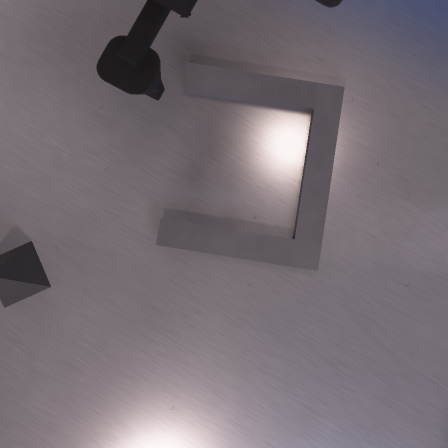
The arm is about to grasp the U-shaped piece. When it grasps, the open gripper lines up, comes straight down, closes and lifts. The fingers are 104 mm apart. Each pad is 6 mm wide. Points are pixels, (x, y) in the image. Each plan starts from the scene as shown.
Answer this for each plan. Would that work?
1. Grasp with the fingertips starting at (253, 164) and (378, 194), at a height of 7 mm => Yes
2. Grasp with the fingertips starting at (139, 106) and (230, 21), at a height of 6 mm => No
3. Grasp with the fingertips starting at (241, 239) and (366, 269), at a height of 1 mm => No
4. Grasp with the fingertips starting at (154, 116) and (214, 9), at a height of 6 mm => No
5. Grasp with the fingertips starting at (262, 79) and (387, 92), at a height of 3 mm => No
